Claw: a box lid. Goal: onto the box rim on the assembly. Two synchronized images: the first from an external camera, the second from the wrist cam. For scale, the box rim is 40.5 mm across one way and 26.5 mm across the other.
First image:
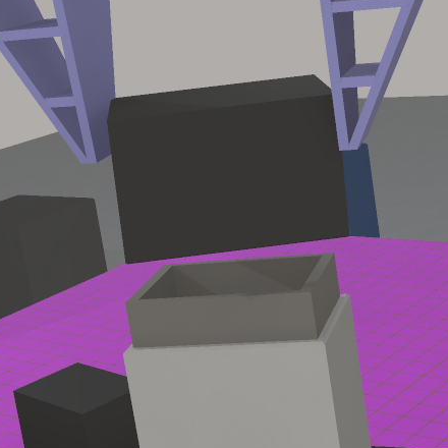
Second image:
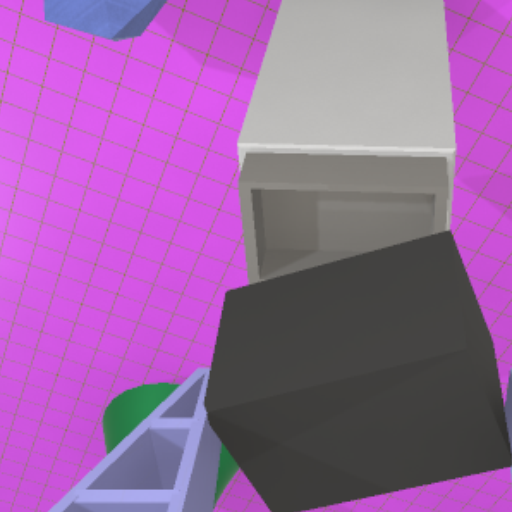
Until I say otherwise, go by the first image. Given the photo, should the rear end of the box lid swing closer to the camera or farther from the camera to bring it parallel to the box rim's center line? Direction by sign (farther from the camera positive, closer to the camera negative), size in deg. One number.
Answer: 1
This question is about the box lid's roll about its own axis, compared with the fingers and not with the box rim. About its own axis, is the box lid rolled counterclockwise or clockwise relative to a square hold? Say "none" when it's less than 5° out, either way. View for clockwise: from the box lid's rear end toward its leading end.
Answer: counterclockwise
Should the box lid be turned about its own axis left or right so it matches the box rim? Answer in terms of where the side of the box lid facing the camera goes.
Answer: left
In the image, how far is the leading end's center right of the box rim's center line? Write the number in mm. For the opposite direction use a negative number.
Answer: 1.5
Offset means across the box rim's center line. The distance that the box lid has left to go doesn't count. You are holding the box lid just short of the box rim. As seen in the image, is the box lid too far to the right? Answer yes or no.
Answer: Yes
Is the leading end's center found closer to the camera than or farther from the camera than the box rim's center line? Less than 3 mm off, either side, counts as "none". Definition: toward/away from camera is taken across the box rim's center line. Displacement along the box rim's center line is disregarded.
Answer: closer
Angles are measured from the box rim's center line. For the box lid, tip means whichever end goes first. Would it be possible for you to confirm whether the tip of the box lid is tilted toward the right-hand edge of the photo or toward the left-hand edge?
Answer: It is tilted toward the left-hand edge.
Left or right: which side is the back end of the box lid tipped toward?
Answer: Right
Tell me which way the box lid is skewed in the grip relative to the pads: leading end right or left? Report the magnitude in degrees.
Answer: 0°
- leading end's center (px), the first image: [232, 231]
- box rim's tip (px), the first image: [232, 277]
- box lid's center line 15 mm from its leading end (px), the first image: [224, 160]
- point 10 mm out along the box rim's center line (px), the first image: [225, 233]
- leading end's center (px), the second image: [362, 315]
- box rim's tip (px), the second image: [343, 238]
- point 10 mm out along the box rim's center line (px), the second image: [340, 272]
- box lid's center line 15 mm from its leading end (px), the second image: [362, 376]
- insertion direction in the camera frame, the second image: [0.04, -0.56, 0.83]
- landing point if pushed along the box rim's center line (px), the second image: [365, 271]
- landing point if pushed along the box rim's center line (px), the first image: [241, 289]
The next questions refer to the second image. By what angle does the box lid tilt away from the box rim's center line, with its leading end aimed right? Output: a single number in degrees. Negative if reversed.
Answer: -3
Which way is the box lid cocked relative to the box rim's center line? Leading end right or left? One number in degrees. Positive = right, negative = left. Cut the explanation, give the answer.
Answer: -3
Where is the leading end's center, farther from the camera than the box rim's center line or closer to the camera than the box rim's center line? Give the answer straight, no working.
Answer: farther
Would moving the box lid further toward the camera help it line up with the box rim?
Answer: Yes
